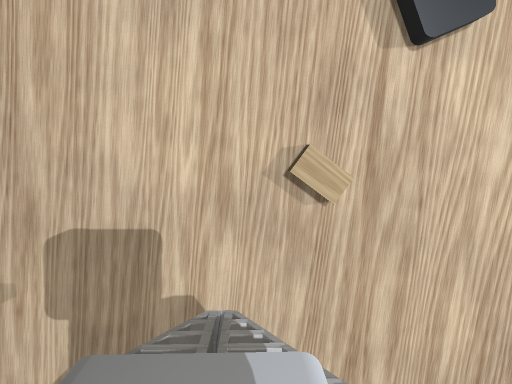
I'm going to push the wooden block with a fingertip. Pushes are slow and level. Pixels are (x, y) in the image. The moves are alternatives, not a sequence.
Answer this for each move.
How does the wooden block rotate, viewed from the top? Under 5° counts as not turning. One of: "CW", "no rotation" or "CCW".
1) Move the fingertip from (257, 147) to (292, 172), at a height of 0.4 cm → CCW
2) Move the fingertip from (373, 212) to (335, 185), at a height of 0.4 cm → no rotation
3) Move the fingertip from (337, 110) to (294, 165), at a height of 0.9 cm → CCW
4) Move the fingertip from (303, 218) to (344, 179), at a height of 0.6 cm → CCW
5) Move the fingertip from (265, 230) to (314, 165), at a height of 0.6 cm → CW
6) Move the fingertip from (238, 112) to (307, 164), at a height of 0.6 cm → no rotation
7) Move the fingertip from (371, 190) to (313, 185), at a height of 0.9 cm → CW
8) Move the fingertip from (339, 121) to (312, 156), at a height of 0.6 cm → CCW
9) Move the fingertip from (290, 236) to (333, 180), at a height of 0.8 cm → CCW
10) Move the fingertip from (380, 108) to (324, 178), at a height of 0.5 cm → CW
